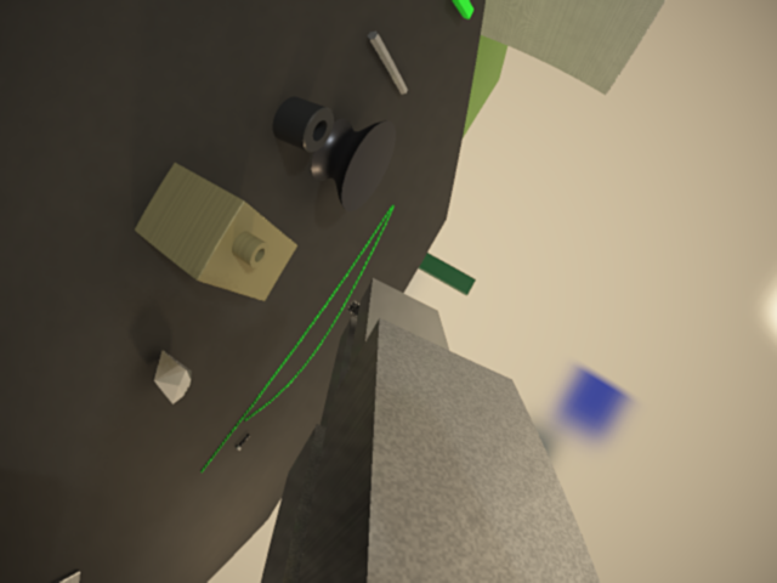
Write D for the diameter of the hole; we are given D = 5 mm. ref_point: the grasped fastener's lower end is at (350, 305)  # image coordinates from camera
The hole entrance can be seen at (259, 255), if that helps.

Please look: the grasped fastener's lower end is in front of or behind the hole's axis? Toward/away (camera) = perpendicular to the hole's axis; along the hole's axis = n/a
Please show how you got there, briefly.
Tip at (350, 305), hole at (259, 255)
Gap along the axis ≈ 34.2 mm
Pushed straight in, it lands at (265, 254)
Its miss has a component of 4.4 px away from the viewer
Scale that way ≈ 1.45 px/mm
Offset = 4.4 / 1.45 = 3.0 mm
Answer: Behind

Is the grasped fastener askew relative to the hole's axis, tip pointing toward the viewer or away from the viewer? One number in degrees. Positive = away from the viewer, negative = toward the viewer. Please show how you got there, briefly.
If it were straight, the grasped fastener would be seen about 77° from end-on
It's seen about 78° from end-on
Its back end leans 78 - 77 = 1° away from the viewer, so its tip points toward the viewer
Answer: -1

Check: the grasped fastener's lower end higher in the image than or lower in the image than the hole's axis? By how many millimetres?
Higher, 1.4 mm
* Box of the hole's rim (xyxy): [254, 248, 264, 262]
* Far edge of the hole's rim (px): (262, 257)
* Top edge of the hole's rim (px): (263, 248)
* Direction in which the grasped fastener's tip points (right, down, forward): [-0.83, -0.54, 0.13]
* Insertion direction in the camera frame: [-0.86, -0.49, 0.15]
